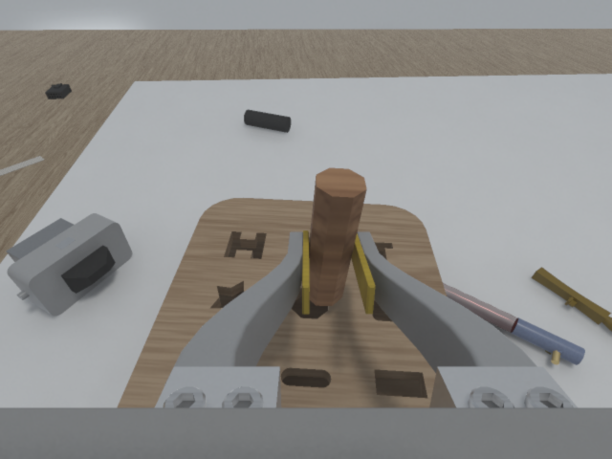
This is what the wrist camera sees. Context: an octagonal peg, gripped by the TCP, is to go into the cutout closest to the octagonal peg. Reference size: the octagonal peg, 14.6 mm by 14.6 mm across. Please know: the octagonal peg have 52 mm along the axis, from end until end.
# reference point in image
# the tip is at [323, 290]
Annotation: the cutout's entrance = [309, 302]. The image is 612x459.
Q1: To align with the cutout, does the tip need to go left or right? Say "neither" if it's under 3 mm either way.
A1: Left
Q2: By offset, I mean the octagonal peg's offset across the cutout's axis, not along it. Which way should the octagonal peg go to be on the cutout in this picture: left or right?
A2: left
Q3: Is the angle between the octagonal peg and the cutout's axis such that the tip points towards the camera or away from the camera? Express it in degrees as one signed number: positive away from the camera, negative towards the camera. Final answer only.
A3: 0
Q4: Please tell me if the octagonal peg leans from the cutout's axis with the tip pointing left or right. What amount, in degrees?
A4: Left, 3 degrees
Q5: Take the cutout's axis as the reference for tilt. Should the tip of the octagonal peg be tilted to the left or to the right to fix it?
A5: The tip should be tilted to the right.
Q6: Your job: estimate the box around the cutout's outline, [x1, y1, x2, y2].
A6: [290, 286, 328, 318]
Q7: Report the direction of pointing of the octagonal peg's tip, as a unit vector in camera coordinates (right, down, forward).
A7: [-0.07, 0.74, 0.67]
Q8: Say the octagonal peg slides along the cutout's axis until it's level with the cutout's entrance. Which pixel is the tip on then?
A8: [322, 300]
